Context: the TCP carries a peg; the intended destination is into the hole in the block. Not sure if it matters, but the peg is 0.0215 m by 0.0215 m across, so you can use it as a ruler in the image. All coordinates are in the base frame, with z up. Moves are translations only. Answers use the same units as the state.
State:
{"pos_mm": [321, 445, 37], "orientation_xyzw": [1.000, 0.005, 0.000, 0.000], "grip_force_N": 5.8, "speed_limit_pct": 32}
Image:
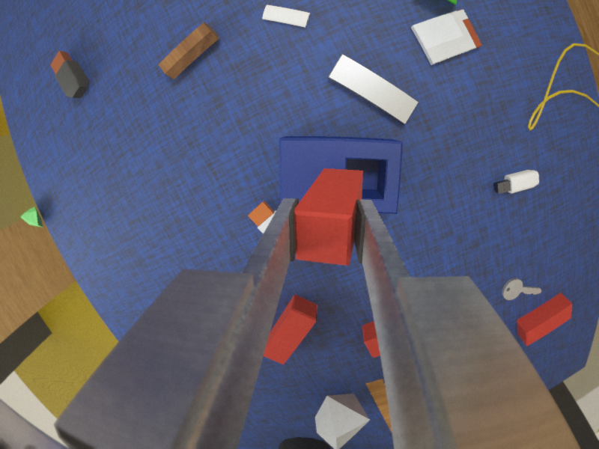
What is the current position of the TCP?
[321, 445, 37]
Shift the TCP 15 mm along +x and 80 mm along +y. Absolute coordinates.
[336, 525, 37]
